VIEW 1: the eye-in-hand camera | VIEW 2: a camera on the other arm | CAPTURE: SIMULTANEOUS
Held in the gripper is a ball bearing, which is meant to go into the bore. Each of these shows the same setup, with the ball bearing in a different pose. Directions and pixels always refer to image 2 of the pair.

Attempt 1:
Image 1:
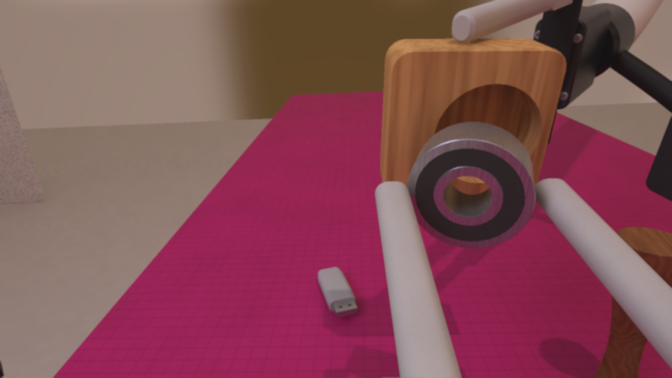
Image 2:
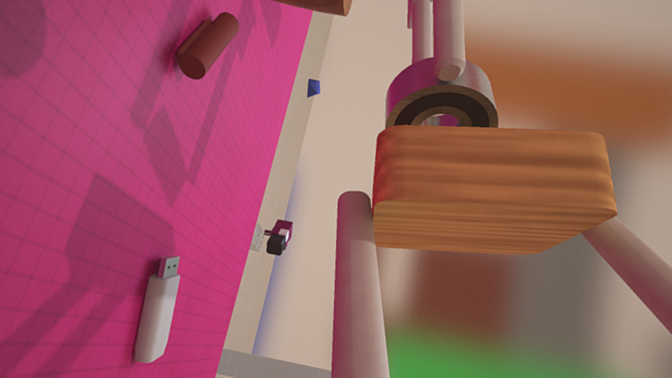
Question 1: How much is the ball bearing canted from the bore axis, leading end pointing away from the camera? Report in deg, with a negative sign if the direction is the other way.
-19
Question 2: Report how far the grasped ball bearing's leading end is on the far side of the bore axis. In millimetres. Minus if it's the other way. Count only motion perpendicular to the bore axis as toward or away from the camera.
7.6
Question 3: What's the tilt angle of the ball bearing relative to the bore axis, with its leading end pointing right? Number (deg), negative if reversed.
4
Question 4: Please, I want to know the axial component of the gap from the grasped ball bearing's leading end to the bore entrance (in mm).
17.4

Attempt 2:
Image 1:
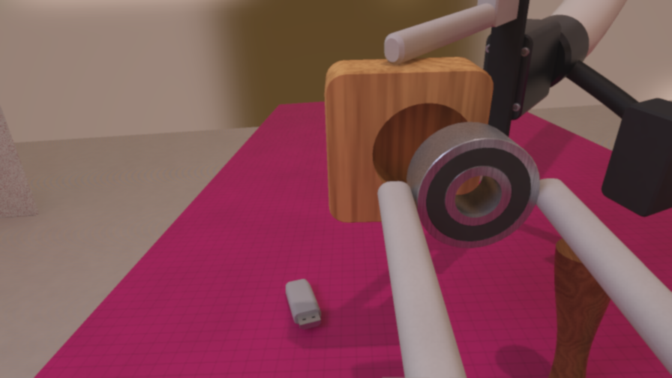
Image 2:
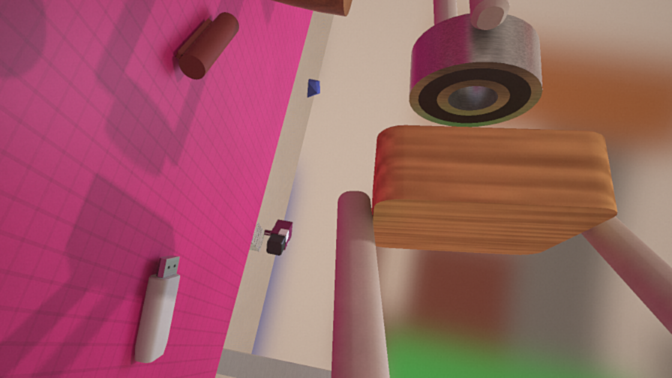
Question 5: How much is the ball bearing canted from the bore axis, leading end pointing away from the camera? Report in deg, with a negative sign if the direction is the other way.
2
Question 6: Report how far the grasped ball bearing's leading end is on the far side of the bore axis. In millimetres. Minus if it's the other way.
-11.8
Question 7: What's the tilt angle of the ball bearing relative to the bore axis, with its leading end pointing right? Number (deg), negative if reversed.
-2
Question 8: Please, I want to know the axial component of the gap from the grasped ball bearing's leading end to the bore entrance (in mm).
18.3

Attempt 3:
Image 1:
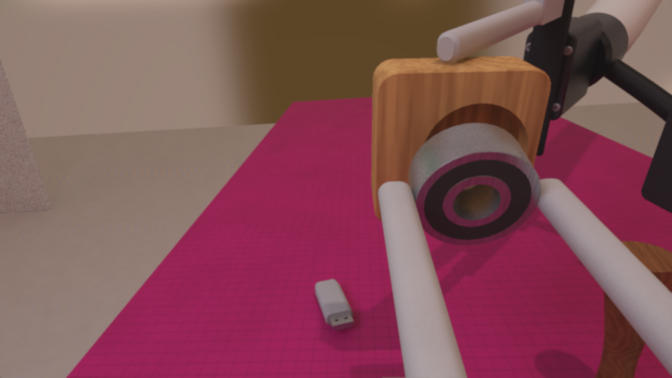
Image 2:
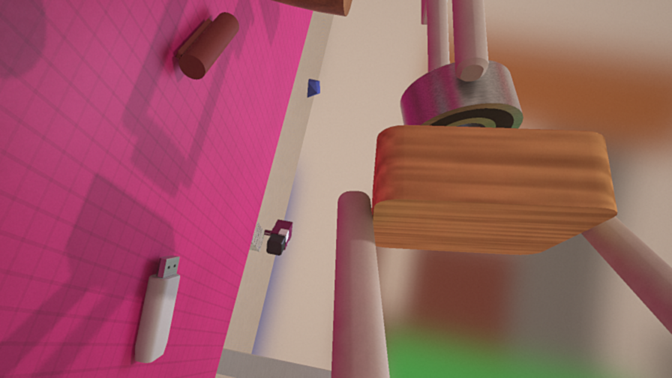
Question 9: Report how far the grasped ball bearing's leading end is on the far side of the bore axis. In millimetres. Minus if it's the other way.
7.3
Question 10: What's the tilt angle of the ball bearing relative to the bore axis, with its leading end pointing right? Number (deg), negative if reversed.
10
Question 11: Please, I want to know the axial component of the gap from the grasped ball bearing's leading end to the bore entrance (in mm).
15.0

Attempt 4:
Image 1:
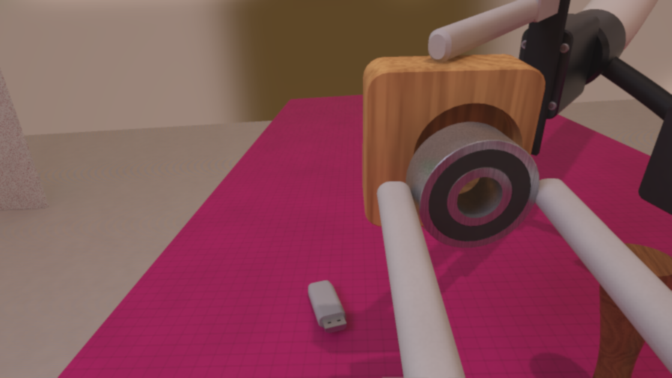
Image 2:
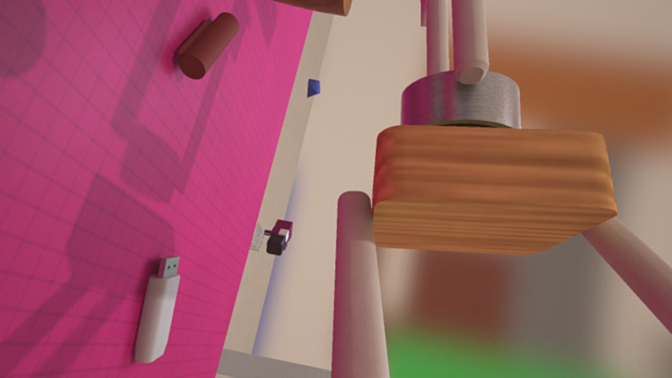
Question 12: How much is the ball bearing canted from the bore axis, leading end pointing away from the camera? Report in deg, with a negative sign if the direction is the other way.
7
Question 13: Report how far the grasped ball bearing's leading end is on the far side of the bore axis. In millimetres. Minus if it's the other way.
3.7
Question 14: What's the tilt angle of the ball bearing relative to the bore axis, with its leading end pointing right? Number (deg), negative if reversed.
-2
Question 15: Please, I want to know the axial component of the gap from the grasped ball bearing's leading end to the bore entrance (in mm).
10.0
